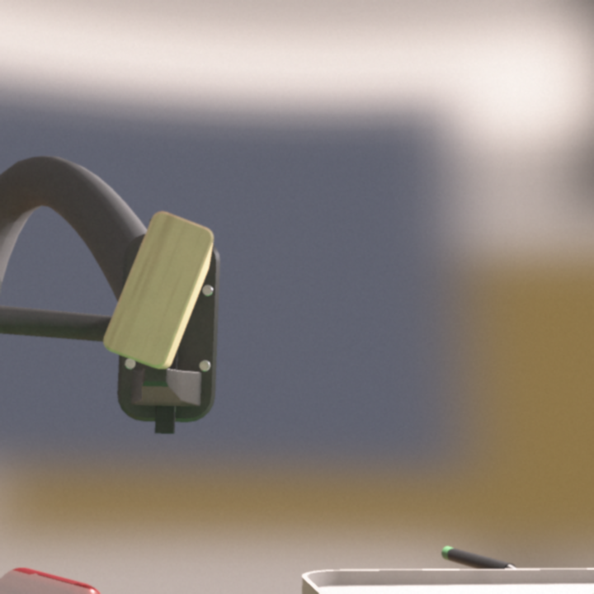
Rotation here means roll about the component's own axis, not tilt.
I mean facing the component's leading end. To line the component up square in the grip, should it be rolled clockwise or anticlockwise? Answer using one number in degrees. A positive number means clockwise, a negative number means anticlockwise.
-18.9

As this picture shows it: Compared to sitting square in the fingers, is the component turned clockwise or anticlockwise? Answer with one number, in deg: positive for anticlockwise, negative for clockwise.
-18.9
